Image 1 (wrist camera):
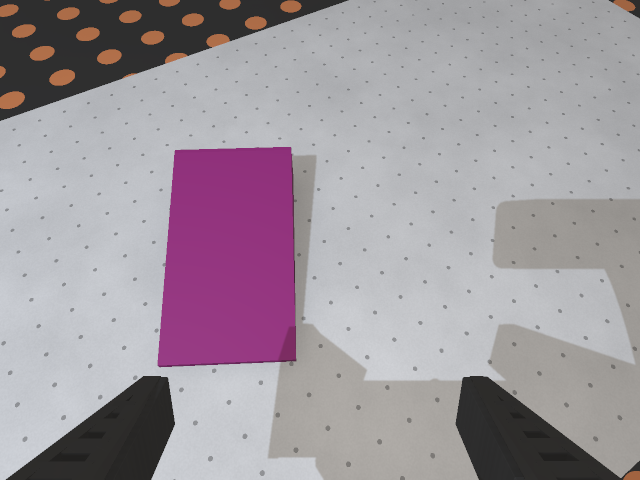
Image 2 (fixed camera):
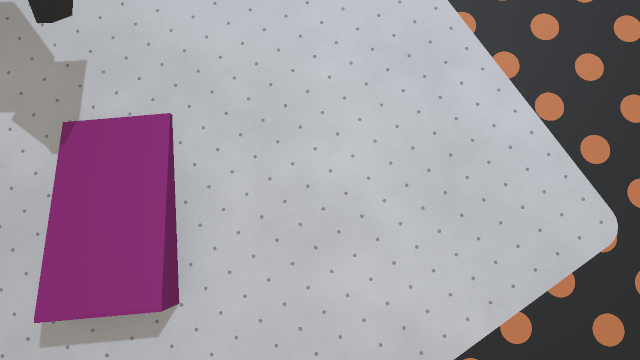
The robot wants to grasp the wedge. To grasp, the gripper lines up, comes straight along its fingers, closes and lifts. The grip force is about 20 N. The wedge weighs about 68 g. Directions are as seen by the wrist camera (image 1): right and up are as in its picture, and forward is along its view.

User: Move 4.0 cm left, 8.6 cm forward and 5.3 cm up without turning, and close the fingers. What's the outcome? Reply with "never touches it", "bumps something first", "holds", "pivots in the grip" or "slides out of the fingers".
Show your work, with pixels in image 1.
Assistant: Open fingertips: [155, 215] and [311, 215]
Their height above the table: 1.2 cm
Way in: clear.
The fingers overlap it by 1.2 cm from their tips.
Width at the pads: 5.7 cm
Once gripped, the pads press on it head-on.
Weight: about 68 g
Center of mass: [234, 228]
The pads can hold that.
Answer: holds

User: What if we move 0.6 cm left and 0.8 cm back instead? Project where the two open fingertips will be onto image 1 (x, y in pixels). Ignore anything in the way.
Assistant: [133, 414] and [445, 414]
